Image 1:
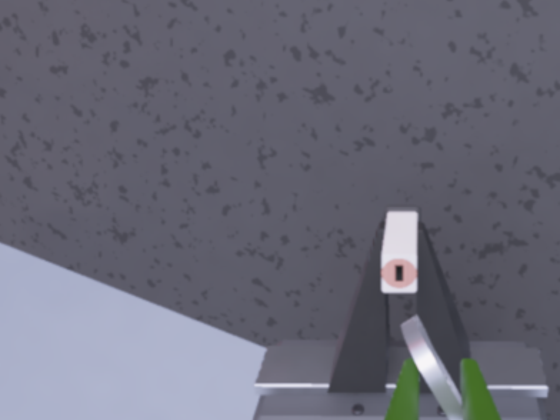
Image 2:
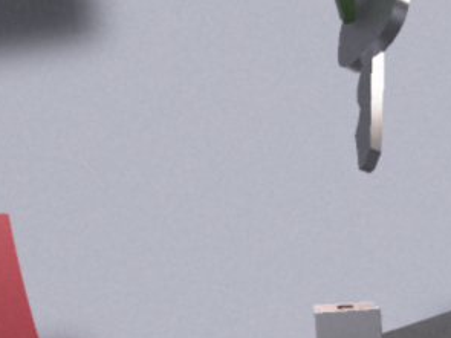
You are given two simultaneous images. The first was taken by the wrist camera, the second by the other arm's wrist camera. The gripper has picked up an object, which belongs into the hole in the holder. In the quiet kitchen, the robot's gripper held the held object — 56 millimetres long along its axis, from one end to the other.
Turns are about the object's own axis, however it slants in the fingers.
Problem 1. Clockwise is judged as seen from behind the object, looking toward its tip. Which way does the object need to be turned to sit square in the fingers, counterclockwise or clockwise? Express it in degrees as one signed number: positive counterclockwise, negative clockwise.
-30.2
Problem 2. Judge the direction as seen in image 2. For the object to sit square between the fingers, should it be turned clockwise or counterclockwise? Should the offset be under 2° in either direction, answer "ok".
Counterclockwise
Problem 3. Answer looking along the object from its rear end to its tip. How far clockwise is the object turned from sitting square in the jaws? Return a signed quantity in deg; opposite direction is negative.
-30.2
